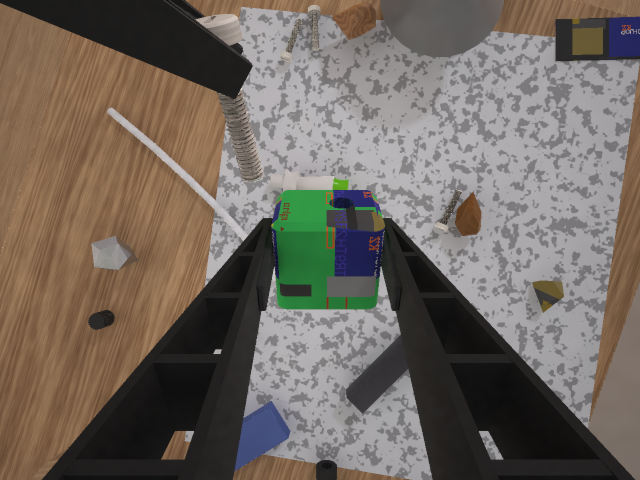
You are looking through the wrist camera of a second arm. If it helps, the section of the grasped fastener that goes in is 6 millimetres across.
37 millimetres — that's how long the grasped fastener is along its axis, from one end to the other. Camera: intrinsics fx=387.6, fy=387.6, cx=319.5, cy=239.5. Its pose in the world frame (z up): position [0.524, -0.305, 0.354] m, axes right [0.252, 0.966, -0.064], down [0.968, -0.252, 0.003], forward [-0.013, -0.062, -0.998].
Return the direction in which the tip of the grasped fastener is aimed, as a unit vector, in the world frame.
[0.77, -0.11, -0.63]
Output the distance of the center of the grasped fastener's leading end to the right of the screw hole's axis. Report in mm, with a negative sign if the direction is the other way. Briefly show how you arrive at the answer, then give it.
Tip at (253, 176), screw hole at (341, 203)
Gap along the axis ≈ 10.7 mm
Pushed straight in, it lands at (256, 212)
Its miss has a component of 85.2 px left
Scale that way ≈ 3.49 px/mm
Offset = 85.2 / 3.49 = 24.4 mm
So: -24.4
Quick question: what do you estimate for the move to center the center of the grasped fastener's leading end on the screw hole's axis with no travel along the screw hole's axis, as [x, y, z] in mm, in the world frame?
[3.0, 23.8, -6.6]
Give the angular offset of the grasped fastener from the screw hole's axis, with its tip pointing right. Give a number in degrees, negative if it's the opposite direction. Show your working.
Tip at (253, 176)
30 mm back along its center line: (220, 56)
If it were straight, that would be at (241, 52)
The difference has a component of 18.9 px left
At about 4.56 px/mm, that's 18.9 / 4.56 = 4.1 mm
Its back end leans asin(4.1 / 30) = 8° that way, so its tip points right
So: 8
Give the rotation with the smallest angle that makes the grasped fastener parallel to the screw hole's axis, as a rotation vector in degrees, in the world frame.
[-6, -7, -6]
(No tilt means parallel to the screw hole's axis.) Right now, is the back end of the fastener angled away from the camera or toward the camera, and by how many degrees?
Toward the camera, 7 degrees
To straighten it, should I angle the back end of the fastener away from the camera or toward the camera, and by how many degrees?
Away from the camera, 7 degrees
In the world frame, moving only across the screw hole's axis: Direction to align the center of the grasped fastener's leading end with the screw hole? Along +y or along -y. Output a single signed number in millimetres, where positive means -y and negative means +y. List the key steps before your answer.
Move right ≈ 24.4 mm, along [0.22, 0.97, -0.11]
Move to the far side ≈ 4.5 mm, along [-0.53, 0.02, -0.85]
y: 24.4 × 0.97 + 4.5 × 0.02 = 23.8 mm
So: -23.8
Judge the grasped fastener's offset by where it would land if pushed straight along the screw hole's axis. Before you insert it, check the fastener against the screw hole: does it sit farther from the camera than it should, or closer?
Closer
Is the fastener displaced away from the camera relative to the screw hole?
No
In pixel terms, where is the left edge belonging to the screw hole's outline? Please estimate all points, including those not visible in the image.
(329, 203)
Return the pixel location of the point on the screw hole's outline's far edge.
(340, 197)
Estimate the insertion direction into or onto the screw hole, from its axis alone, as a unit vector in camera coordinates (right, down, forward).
[0.00, 0.85, 0.53]
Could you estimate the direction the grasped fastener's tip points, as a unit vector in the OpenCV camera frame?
[0.13, 0.77, 0.63]
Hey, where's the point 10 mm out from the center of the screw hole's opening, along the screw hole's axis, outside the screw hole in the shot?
(342, 170)
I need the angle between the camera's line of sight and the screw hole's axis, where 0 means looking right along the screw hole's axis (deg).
64 deg
